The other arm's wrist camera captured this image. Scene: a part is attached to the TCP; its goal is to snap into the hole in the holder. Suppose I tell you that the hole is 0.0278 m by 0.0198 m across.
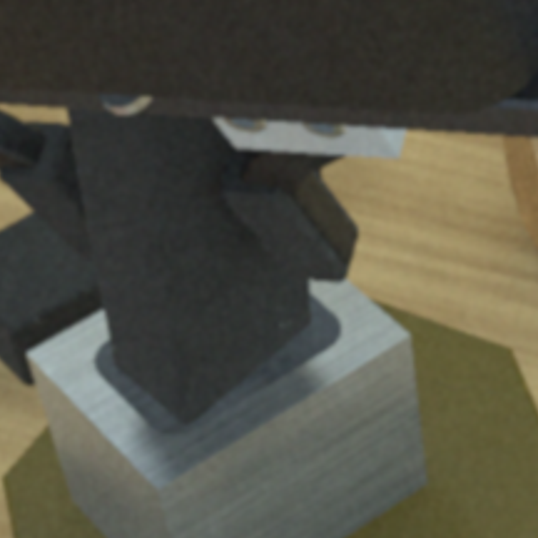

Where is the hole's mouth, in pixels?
(218, 344)
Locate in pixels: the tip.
(213, 344)
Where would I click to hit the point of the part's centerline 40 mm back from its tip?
(190, 135)
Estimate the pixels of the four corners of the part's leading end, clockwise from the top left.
(119, 364), (238, 268), (306, 323), (187, 423)
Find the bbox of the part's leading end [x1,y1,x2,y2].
[119, 268, 306, 423]
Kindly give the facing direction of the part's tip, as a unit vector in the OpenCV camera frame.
[-0.07, 0.50, 0.86]
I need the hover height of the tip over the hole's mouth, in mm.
5 mm
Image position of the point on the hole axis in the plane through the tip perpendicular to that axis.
(212, 317)
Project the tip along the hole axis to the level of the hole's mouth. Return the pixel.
(219, 370)
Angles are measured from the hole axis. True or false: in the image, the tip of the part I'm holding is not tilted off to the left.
False
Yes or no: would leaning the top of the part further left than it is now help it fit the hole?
yes
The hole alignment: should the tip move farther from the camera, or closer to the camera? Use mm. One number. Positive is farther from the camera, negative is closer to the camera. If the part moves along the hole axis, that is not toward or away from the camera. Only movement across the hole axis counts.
+4
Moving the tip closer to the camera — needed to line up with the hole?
No
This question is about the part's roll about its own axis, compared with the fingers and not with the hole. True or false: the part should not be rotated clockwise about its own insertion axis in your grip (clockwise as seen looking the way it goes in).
True
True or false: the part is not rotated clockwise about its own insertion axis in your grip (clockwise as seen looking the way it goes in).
False
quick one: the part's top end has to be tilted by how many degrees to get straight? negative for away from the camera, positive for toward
-11°
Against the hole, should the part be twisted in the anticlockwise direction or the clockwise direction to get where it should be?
clockwise
